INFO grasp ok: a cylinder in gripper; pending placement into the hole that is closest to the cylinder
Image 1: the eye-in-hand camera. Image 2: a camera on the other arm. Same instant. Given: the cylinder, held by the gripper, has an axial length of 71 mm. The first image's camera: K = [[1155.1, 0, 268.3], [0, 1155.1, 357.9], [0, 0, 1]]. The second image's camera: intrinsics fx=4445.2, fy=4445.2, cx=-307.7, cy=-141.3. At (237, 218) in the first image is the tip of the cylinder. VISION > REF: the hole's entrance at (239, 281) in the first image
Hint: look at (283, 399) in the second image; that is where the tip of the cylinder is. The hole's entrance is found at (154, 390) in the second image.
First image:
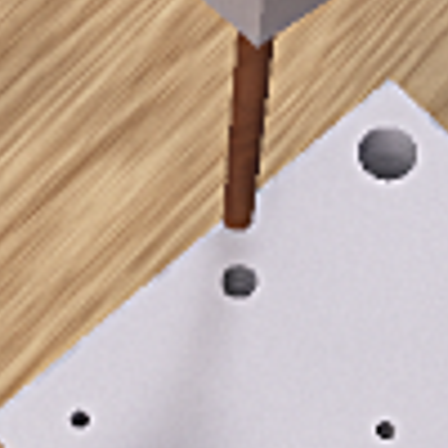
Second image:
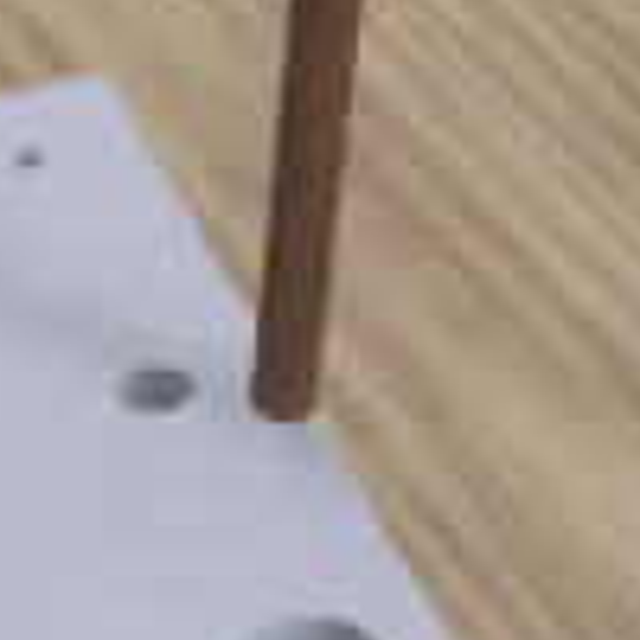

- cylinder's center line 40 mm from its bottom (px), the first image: (254, 50)
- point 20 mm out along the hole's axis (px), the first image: (236, 233)
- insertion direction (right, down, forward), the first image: [0.00, 0.30, 0.96]
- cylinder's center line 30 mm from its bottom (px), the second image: (314, 107)
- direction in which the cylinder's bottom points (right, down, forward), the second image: [0.01, 0.78, 0.63]
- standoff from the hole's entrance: 1.6 mm
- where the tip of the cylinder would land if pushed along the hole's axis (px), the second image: (284, 416)
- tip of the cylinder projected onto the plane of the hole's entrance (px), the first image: (238, 222)
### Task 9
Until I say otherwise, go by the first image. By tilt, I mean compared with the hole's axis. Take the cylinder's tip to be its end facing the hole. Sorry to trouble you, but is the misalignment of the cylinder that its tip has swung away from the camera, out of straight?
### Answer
No
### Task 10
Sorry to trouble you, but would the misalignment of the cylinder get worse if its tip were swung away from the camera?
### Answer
No
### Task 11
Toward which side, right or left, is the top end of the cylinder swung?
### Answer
right
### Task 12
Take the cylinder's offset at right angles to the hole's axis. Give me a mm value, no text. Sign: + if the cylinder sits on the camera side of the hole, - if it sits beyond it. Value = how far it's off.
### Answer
-10.7
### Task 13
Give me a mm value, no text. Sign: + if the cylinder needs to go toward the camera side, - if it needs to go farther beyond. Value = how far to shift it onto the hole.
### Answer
10.7
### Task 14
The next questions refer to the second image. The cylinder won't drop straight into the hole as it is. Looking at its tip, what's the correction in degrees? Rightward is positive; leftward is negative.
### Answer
+7.7°
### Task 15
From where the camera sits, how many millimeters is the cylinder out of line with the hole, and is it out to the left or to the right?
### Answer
9.7 mm, to the right
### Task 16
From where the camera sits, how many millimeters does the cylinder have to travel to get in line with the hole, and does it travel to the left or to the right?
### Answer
9.7 mm, to the left
